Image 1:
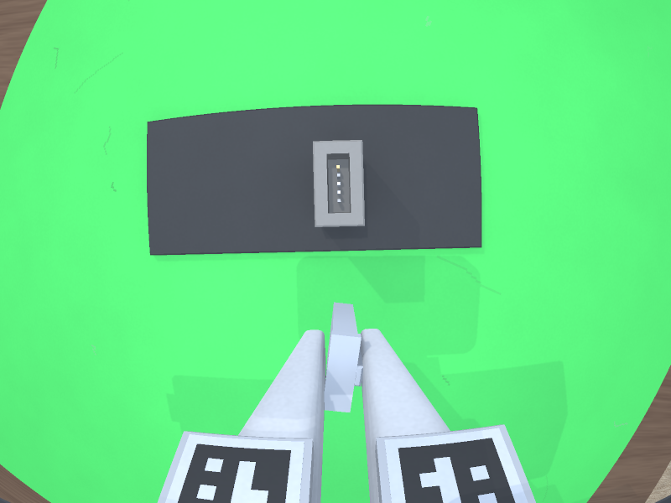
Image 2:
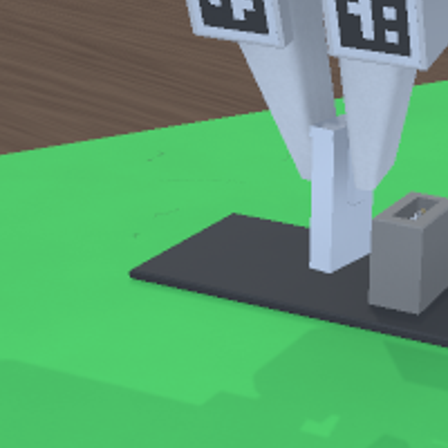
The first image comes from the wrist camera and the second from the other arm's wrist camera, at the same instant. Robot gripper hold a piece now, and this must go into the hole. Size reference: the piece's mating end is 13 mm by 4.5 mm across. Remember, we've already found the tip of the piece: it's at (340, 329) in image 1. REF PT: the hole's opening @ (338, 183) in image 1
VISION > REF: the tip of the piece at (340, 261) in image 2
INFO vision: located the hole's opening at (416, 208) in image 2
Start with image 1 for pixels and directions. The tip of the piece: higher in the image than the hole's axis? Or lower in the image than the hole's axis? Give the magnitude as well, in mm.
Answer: 34 mm lower
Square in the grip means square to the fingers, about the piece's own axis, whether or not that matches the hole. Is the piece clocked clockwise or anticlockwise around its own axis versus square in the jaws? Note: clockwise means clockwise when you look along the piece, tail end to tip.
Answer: clockwise
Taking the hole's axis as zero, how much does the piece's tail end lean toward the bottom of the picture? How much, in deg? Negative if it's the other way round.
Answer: -1
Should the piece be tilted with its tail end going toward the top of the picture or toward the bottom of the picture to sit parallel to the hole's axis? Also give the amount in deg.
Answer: 1° down
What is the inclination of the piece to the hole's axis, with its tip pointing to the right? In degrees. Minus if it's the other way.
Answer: 0
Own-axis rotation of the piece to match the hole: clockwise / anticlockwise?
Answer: anticlockwise
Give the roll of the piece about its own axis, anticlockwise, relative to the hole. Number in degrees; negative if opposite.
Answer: -8
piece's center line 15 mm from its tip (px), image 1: (340, 351)
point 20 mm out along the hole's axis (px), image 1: (338, 175)
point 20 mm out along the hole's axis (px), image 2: (420, 116)
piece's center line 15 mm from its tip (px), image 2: (343, 184)
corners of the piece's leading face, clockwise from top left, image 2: (309, 268), (350, 248), (370, 254), (330, 274)
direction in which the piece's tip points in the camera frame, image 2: [-0.09, 0.93, 0.35]
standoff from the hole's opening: 0 mm
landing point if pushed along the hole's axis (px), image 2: (340, 262)
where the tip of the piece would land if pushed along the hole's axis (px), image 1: (340, 328)
